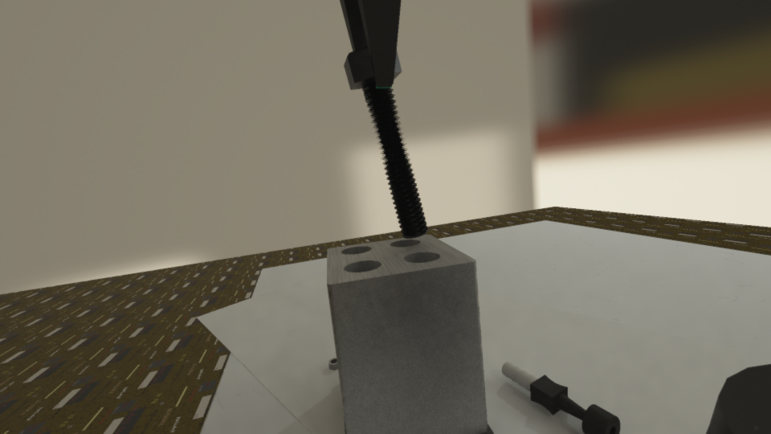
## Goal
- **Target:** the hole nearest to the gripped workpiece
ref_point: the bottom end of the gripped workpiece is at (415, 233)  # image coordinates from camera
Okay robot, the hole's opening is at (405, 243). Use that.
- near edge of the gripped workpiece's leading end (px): (416, 237)
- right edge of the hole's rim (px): (420, 241)
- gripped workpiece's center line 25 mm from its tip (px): (406, 200)
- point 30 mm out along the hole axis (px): (401, 201)
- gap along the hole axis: 6 mm
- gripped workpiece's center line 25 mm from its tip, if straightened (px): (412, 198)
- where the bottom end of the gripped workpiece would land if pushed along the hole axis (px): (416, 241)
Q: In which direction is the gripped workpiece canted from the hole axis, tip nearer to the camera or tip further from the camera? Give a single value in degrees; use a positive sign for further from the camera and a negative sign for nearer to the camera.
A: 6
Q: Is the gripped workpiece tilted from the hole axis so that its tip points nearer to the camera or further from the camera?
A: further
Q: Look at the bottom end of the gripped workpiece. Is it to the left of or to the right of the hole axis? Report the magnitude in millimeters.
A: 8 mm right
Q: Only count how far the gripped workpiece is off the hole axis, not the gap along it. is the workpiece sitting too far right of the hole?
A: yes
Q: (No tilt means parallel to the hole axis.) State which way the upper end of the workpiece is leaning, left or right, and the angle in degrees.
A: Left, 9 degrees
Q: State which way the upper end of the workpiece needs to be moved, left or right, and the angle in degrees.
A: Right, 9 degrees
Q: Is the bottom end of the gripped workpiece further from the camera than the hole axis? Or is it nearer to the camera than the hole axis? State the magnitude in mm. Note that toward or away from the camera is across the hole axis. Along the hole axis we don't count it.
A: Can't tell exactly from this view: probably between 7 mm nearer and 7 mm further. I'd look again from closer, or from another side.
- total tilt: 11°
